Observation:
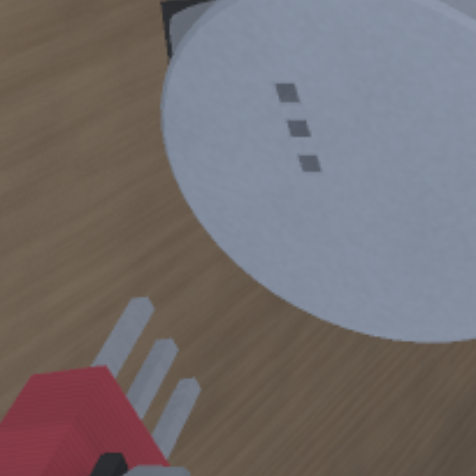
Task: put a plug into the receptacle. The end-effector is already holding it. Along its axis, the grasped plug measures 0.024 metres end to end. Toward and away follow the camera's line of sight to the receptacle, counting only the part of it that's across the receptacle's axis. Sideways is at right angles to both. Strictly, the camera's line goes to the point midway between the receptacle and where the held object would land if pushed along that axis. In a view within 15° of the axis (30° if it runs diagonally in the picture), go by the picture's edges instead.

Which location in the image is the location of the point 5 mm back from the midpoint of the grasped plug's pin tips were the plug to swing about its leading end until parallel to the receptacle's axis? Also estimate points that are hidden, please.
(128, 400)
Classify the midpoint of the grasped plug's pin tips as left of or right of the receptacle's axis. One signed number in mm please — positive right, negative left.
1.4
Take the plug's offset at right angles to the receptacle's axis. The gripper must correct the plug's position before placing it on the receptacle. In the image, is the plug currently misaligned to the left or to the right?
To the right
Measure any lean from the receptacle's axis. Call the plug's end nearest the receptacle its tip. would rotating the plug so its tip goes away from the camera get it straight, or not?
no
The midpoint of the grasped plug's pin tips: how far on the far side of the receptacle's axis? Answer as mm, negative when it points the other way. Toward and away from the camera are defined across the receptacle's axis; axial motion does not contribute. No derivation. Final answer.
-4.1
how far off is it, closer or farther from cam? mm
closer, 4.1 mm
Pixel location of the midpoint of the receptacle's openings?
(297, 130)
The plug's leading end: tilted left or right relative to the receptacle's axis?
Left
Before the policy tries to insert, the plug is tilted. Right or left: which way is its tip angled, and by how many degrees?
Left, 5 degrees
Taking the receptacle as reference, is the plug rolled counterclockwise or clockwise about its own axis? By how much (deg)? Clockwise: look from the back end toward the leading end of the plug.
Counterclockwise, 6°
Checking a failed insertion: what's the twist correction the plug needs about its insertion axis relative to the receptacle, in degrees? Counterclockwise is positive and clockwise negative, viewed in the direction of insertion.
-6°
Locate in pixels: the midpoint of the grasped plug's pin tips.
(167, 345)
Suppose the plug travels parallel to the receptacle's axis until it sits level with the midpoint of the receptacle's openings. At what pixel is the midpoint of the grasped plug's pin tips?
(333, 109)
